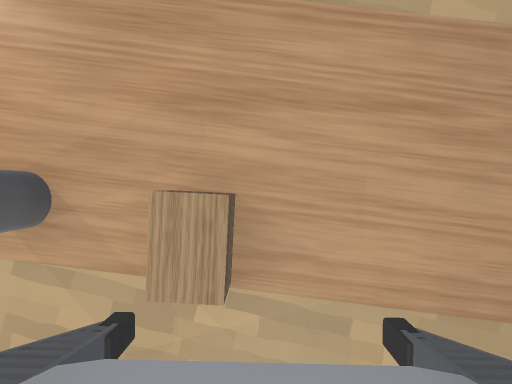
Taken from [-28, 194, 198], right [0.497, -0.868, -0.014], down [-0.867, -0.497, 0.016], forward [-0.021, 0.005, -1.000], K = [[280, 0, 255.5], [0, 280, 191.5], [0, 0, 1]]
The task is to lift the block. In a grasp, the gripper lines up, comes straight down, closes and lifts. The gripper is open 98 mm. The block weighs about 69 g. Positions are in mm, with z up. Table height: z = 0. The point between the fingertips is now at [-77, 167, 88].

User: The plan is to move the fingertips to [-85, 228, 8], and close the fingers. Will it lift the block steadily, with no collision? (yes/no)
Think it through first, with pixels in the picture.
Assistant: Open fingertips: [104, 234] and [246, 236]
Their height above the table: 8 mm
Way in: clear.
The fingers overlap it by 32 mm from their tips.
Width at the pads: 44 mm
Once gripped, the pads press on it head-on.
Weight: about 69 g
Center of mass: [195, 241], 2 mm horizontally from the middle of where it's gripped
The pads can hold that.
Answer: yes
